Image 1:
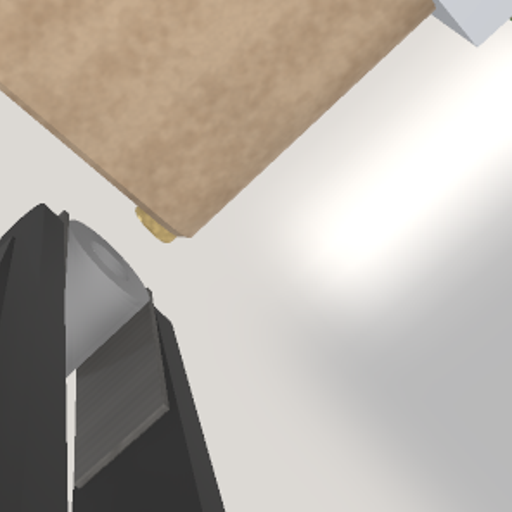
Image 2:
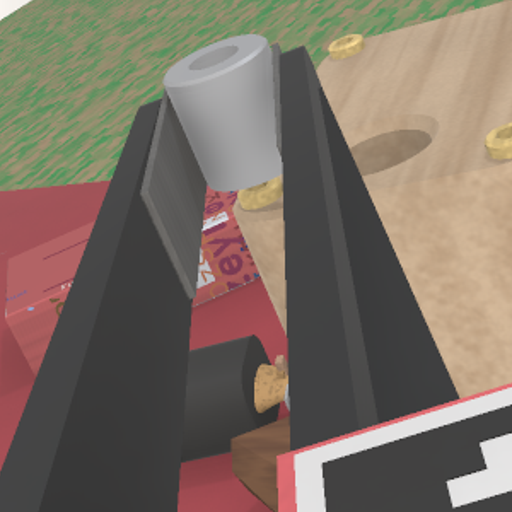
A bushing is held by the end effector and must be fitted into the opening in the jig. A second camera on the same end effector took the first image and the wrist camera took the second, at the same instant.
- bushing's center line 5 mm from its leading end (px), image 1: [81, 287]
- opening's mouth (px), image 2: [376, 145]

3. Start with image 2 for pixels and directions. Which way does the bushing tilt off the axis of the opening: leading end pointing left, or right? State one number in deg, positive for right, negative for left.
0

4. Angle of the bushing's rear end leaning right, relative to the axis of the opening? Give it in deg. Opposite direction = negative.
0
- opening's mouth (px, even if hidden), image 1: [67, 120]
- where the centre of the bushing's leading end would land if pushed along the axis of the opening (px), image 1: [152, 220]
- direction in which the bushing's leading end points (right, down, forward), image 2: [0.37, 0.87, 0.31]
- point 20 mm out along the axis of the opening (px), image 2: [327, 14]
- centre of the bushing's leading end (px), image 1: [109, 260]
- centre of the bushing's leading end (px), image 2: [257, 163]

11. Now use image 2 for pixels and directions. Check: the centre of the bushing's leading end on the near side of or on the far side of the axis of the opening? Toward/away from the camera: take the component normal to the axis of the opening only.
near side

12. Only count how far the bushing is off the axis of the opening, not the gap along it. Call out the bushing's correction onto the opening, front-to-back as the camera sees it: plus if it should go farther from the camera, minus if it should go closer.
+8.9 mm
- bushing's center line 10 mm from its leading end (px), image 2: [229, 95]
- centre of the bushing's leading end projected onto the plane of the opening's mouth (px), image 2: [278, 211]

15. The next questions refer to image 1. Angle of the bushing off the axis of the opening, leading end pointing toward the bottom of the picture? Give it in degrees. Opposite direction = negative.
0
